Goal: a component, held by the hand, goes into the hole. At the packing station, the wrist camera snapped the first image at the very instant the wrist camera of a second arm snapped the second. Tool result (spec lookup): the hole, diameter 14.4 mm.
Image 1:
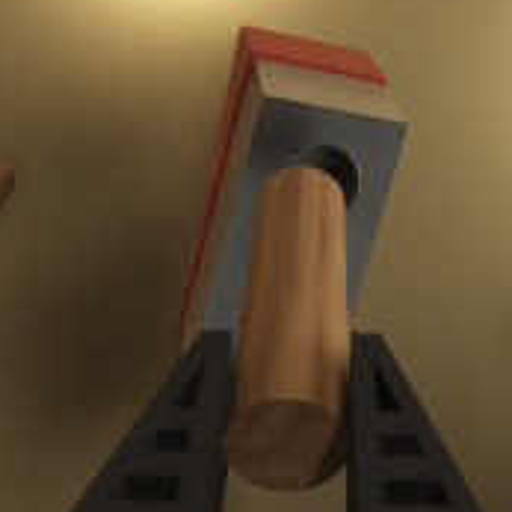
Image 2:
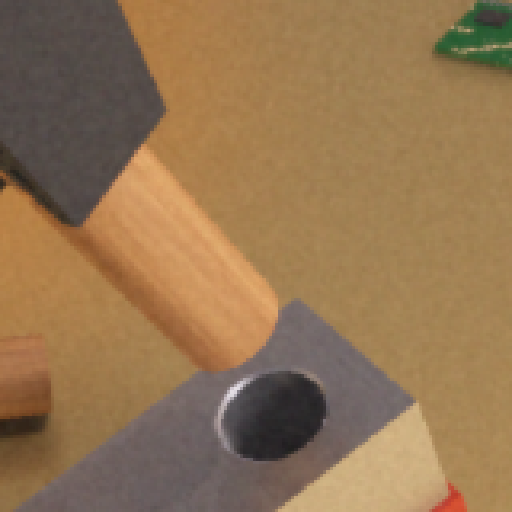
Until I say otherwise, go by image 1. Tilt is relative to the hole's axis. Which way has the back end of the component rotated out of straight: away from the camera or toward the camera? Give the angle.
Away from the camera, 7°
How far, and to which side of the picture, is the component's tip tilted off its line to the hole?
12° to the right
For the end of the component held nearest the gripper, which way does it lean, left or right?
left
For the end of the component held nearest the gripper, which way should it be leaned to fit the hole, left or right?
right
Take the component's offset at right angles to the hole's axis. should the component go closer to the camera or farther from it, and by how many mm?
farther from the camera, 4.3 mm
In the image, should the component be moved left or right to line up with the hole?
Right
